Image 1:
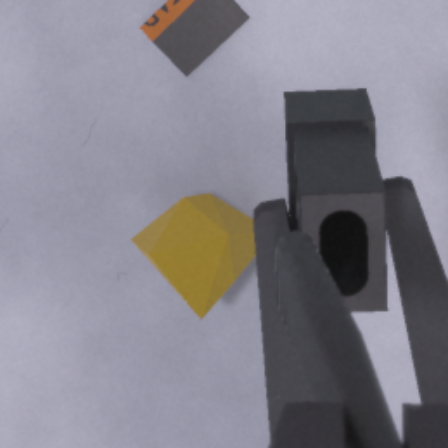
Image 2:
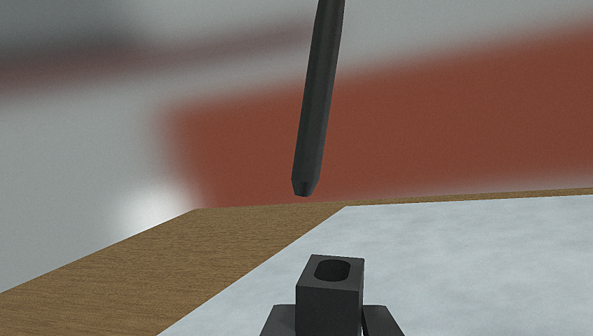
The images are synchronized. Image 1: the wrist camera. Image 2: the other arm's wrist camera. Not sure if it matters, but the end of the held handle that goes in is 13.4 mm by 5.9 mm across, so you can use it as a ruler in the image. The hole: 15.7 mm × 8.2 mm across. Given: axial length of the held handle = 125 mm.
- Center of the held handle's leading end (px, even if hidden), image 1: [292, 266]
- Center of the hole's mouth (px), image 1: [343, 253]
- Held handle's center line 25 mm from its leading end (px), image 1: [317, 322]
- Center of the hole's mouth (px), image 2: [332, 269]
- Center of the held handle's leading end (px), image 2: [303, 194]
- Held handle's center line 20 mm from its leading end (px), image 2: [314, 117]
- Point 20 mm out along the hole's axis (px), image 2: [335, 190]
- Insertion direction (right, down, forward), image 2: [-0.02, 0.99, 0.15]
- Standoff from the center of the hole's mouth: 17.3 mm
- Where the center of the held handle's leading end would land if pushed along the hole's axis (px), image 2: [301, 259]
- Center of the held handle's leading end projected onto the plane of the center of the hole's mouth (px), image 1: [290, 224]
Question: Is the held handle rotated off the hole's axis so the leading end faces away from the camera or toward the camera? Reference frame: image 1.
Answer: Away
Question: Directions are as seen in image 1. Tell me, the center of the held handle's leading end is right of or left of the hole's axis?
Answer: Left
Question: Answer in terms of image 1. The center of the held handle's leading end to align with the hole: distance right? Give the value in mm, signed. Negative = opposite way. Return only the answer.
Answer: 8.4
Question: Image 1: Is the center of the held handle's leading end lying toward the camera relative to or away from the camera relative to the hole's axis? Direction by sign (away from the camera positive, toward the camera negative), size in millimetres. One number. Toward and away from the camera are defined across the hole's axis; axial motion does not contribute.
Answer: -6.2
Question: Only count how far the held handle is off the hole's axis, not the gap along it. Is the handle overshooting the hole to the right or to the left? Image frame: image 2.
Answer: left
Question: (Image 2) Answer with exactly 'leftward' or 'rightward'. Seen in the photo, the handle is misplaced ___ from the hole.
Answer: leftward
